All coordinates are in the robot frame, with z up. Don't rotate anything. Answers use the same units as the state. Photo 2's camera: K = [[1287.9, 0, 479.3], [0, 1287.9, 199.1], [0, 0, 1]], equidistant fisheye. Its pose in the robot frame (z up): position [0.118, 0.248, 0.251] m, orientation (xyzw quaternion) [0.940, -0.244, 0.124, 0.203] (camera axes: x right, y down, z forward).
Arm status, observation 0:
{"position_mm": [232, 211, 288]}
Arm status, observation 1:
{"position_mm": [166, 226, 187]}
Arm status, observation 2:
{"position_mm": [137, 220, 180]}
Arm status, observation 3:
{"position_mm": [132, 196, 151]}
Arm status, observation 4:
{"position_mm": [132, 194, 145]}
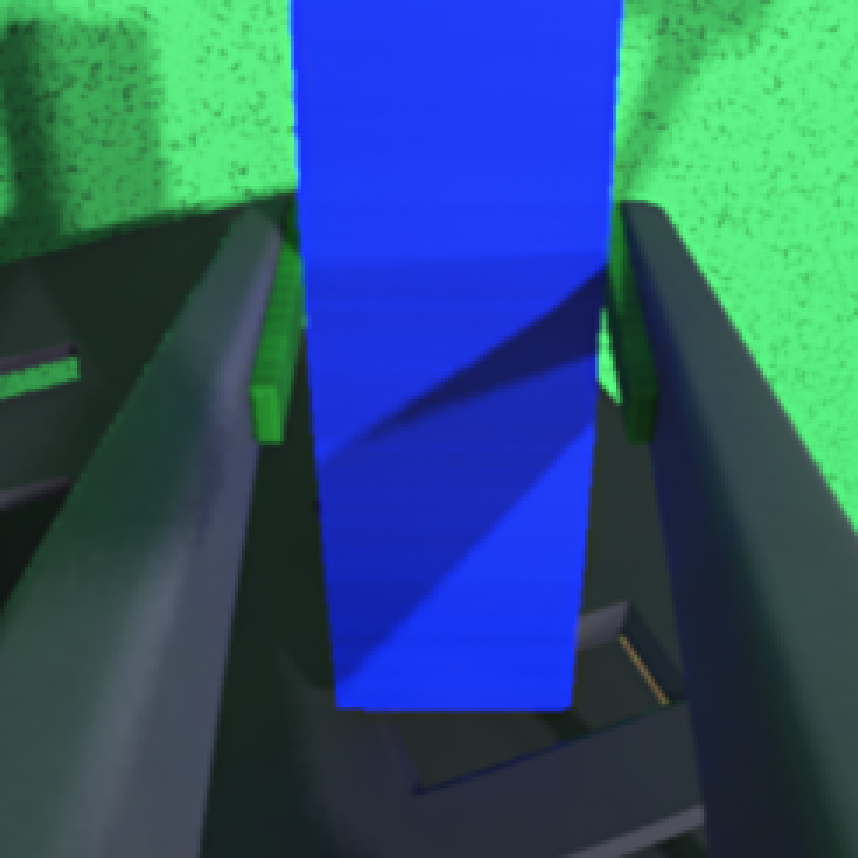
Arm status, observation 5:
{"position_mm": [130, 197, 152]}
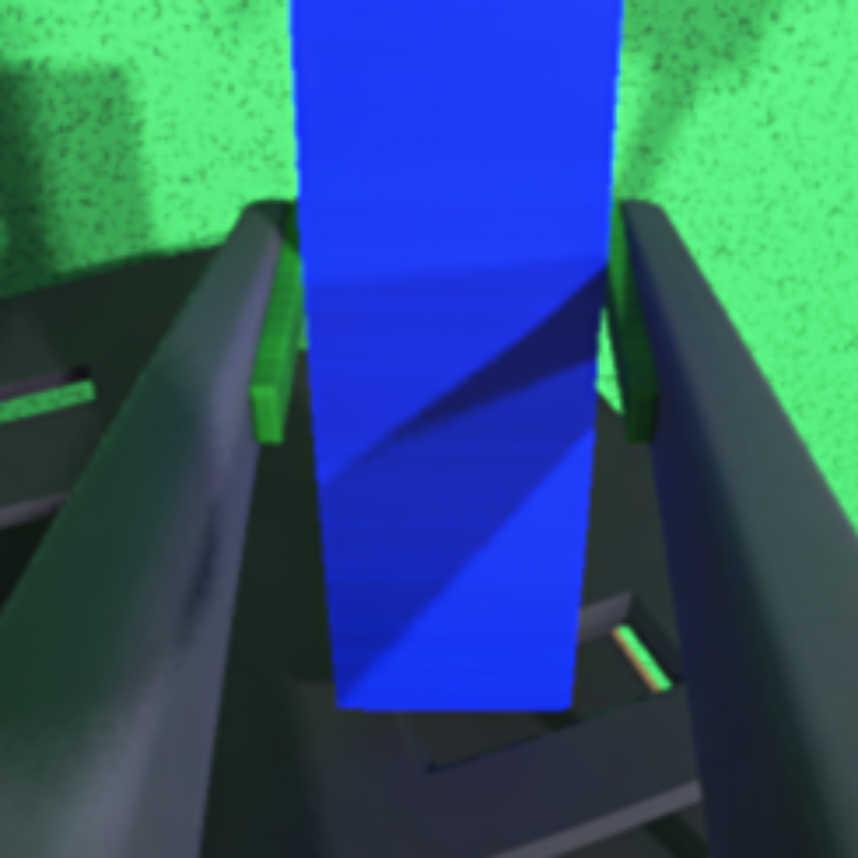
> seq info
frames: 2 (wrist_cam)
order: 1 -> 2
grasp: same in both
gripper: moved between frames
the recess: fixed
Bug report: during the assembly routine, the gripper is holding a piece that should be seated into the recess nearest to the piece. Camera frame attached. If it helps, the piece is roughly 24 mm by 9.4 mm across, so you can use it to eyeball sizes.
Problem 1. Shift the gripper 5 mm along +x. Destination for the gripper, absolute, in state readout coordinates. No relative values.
[135, 197, 152]
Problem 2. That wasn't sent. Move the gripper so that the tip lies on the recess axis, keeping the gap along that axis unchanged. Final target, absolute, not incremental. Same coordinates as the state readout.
[138, 194, 152]
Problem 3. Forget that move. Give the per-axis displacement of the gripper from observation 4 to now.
[-2, 3, 7]
